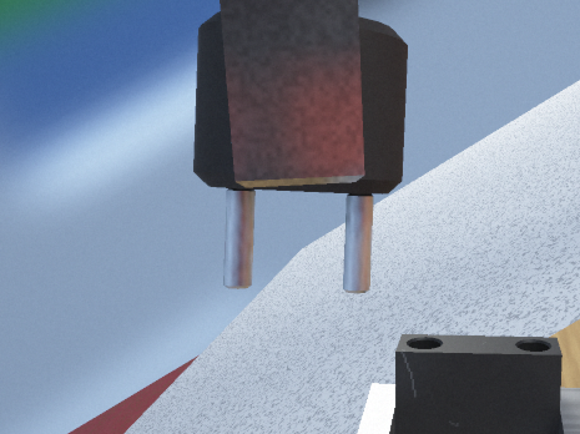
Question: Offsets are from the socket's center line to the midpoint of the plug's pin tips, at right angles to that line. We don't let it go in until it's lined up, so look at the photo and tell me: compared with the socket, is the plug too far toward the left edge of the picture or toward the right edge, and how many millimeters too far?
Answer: Toward the left edge, 30.4 mm

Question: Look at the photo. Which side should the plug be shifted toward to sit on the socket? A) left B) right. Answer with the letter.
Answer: B

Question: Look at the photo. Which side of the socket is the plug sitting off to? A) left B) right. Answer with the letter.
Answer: A

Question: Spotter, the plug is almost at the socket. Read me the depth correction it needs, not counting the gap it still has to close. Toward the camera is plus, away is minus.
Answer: -2.9 mm

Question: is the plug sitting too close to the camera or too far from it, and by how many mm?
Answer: too close to the camera, 2.9 mm

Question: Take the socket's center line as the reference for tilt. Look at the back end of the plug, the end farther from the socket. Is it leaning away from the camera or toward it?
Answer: Away

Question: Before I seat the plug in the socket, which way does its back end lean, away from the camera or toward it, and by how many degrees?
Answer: Away from the camera, by 6.6 degrees.

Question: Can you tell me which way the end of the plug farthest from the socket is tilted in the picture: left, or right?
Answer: Right

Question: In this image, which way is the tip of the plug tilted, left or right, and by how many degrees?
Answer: Left, 2.0 degrees
